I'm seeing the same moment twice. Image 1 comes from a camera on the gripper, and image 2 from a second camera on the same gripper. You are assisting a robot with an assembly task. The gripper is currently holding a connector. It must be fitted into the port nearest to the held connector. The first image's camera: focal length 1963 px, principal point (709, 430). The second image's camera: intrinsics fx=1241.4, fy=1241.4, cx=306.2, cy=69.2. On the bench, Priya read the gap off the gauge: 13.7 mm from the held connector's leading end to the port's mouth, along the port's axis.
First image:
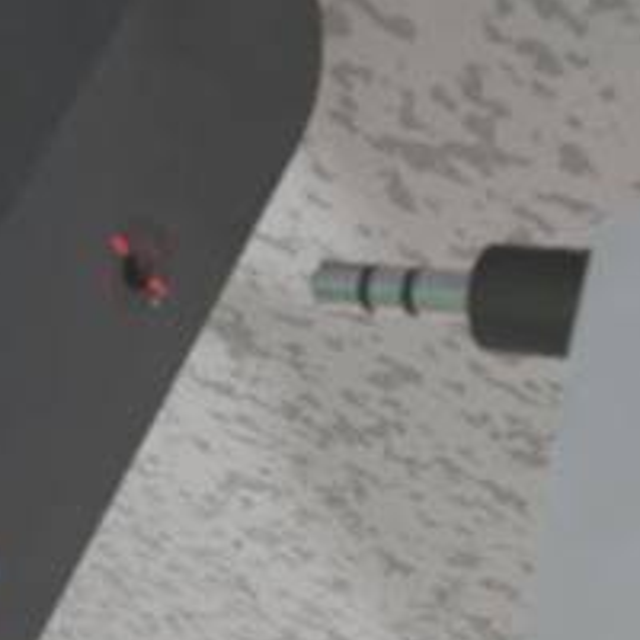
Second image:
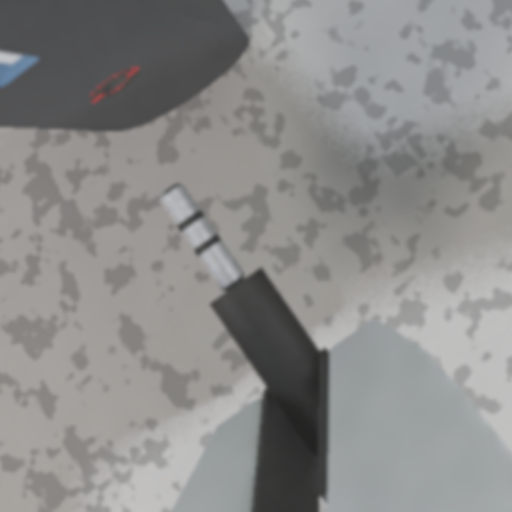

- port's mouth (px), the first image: (139, 266)
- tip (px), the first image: (319, 284)
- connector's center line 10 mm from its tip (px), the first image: (441, 293)
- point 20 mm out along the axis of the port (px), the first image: (365, 308)
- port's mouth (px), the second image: (115, 84)
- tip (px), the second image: (168, 189)
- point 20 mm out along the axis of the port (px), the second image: (204, 223)
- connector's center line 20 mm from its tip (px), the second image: (264, 326)
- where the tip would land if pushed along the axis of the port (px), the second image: (109, 96)
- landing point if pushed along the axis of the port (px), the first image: (168, 256)
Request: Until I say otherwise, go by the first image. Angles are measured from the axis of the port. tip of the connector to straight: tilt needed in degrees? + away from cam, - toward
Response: +2°
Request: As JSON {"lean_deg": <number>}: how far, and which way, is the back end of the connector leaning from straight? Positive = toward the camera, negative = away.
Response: {"lean_deg": -2}
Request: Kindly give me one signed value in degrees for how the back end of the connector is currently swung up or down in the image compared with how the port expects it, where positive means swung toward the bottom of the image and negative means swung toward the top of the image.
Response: -5°
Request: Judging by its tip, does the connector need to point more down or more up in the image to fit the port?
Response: up
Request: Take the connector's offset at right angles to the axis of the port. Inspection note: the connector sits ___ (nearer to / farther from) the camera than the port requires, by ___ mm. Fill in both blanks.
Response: Farther from, 3 mm
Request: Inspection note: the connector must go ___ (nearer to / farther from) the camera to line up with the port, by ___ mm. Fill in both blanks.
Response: Nearer to, 3 mm
